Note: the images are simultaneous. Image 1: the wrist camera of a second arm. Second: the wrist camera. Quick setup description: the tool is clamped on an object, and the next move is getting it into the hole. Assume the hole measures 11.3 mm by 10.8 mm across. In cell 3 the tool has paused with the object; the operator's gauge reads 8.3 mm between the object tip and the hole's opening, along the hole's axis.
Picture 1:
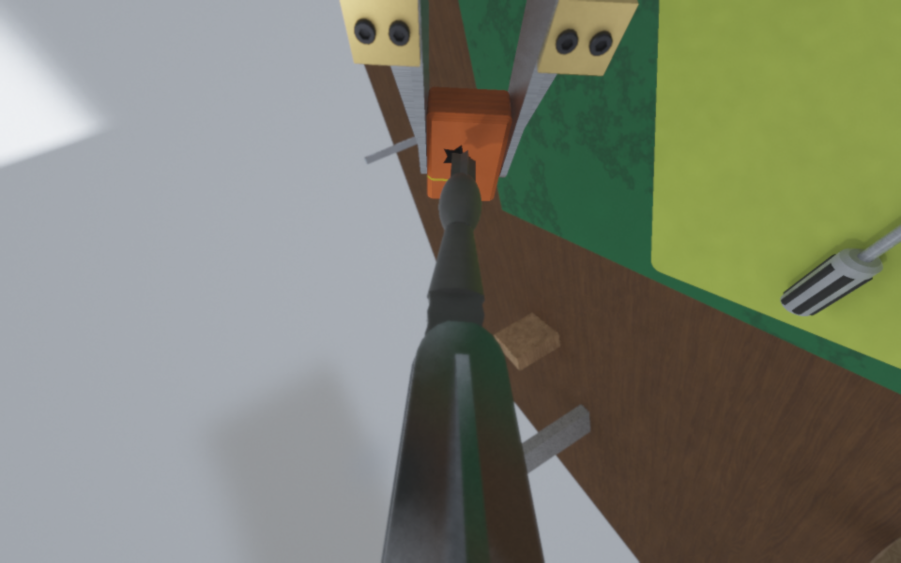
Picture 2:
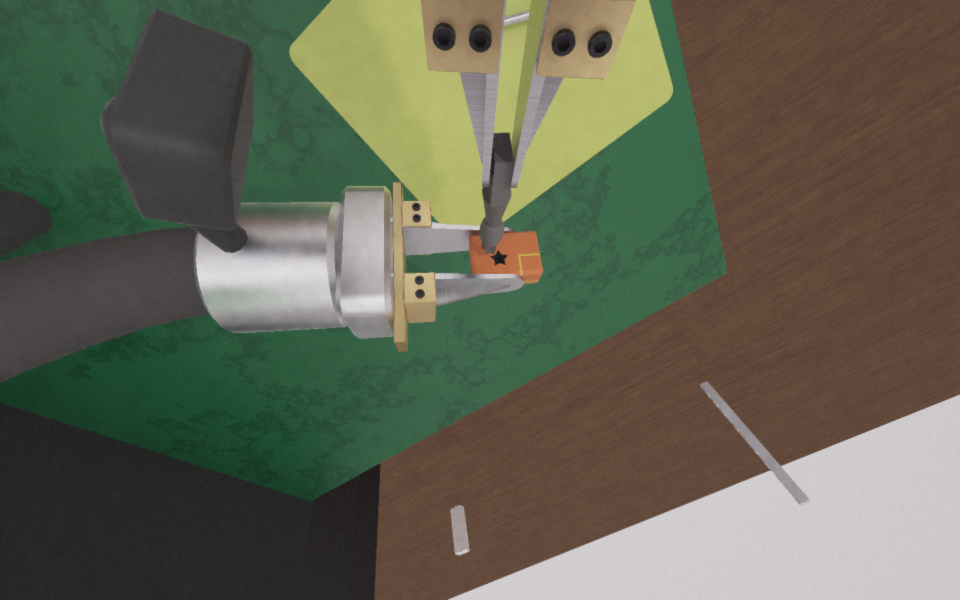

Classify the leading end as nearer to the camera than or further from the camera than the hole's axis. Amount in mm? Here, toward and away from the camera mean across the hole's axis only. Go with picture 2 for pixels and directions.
0 mm
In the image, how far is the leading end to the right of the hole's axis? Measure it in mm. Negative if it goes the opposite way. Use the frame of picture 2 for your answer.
-7
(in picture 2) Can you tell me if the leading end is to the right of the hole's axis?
No
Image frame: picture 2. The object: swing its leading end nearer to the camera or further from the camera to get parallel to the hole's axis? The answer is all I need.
Nearer
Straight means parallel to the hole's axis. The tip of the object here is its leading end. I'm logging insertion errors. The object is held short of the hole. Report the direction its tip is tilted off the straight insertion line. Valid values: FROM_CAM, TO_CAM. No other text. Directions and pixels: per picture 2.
FROM_CAM
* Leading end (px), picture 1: (462, 159)
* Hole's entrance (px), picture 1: (455, 156)
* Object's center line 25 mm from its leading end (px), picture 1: (459, 215)
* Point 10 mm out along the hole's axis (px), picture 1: (455, 176)
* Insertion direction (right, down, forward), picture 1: [0.03, -0.88, 0.48]
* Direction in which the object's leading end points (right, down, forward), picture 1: [0.06, -0.87, 0.48]
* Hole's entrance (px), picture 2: (499, 258)
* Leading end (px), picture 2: (489, 249)
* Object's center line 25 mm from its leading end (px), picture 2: (492, 226)
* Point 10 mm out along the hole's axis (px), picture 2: (500, 250)
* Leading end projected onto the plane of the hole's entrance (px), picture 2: (488, 256)
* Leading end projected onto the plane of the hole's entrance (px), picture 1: (462, 143)
